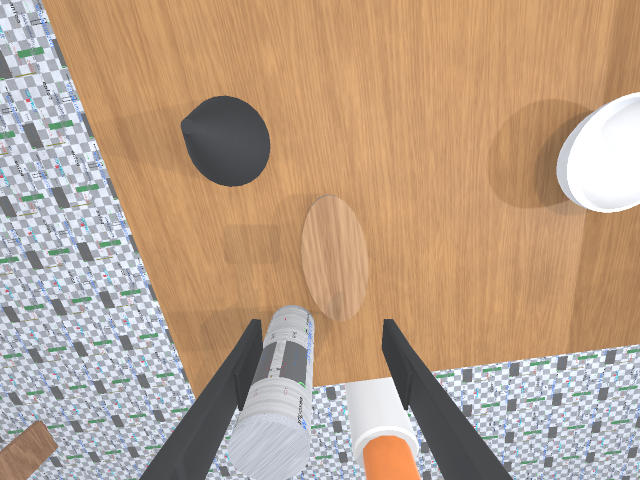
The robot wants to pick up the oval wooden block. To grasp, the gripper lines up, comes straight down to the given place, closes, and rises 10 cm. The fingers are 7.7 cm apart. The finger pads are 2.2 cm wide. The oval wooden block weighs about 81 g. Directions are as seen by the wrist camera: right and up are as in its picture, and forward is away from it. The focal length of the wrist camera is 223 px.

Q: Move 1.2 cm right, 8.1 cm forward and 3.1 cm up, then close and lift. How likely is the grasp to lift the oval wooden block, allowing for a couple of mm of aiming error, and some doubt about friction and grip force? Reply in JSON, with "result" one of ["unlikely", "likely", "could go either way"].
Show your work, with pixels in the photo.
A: Open fingertips: (295, 269) and (371, 268)
Their height above the table: 2.9 cm
Way in: clear.
Between the pads: nothing. They close 1.1 cm short of it.
Answer: {"result": "unlikely"}

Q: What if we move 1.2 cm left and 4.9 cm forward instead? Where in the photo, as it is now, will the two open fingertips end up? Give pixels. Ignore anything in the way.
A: (263, 310) and (352, 309)

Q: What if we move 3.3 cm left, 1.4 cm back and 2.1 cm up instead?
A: (199, 307) and (332, 307)

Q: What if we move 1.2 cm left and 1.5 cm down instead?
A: (243, 357) and (363, 357)

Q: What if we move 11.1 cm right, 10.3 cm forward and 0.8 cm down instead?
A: (386, 302) and (456, 302)
